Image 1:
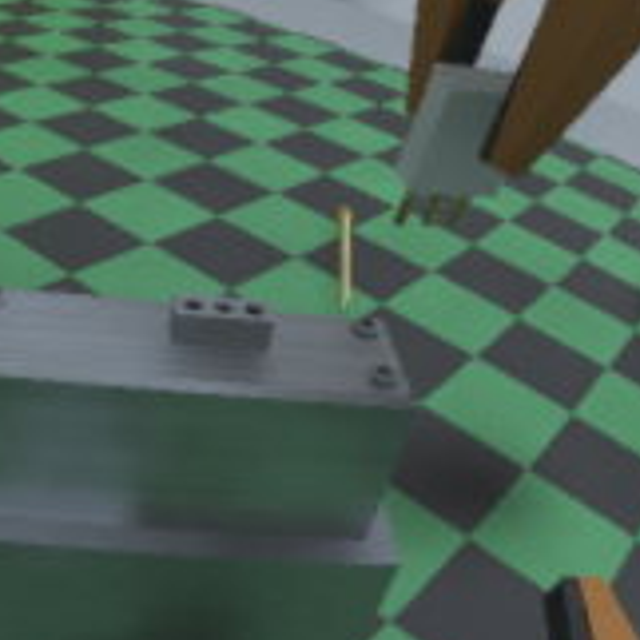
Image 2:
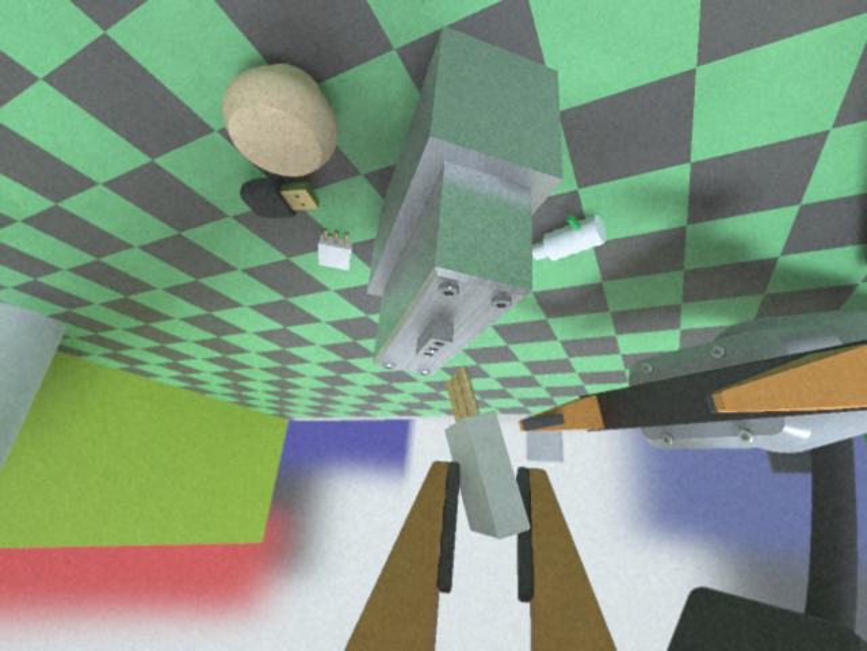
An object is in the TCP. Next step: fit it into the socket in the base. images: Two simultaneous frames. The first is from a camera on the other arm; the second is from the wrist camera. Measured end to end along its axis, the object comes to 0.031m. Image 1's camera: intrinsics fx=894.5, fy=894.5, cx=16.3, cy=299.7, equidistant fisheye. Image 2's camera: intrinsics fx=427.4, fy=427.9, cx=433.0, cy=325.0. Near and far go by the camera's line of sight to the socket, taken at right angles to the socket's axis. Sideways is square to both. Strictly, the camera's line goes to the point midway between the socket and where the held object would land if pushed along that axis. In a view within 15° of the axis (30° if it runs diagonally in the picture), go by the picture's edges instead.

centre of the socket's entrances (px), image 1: [224, 306]
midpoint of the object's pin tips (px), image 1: [425, 223]
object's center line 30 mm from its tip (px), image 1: [491, 83]
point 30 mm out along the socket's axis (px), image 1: [253, 138]
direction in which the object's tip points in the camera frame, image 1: [0.00, 0.60, 0.80]
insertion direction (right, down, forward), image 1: [-0.03, 0.84, 0.54]
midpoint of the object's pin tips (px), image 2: [455, 374]
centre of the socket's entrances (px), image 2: [433, 349]
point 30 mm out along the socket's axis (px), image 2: [423, 455]
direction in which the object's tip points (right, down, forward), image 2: [-0.25, -0.92, 0.30]
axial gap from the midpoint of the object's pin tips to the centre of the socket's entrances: 17.0 mm
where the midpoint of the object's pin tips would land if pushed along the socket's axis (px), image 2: [460, 302]
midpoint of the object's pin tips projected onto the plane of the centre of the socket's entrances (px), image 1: [401, 309]
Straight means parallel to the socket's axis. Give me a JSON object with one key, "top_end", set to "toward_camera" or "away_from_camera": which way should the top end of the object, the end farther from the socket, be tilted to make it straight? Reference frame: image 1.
{"top_end": "away_from_camera"}
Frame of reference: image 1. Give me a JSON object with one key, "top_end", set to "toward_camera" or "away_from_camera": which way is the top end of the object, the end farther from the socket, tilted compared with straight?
{"top_end": "toward_camera"}
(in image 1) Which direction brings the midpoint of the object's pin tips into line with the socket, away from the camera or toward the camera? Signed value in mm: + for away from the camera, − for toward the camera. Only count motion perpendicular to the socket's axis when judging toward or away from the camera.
-13.9
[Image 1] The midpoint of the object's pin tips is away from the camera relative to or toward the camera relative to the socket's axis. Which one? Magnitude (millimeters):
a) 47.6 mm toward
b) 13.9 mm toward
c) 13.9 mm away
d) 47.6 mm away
c
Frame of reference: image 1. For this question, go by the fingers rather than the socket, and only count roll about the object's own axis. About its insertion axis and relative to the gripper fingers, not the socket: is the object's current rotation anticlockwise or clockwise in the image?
clockwise
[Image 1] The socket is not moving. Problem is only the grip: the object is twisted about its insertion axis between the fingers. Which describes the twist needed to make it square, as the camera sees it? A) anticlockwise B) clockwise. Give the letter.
A
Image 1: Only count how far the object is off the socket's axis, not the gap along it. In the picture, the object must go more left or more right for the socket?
More left
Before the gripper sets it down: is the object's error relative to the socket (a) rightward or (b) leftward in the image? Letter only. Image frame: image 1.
a
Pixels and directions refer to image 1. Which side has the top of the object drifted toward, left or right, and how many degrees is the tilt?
Right, 6°
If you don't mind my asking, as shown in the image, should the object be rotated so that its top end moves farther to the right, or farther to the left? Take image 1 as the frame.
Its top end should move 6° farther to the left.
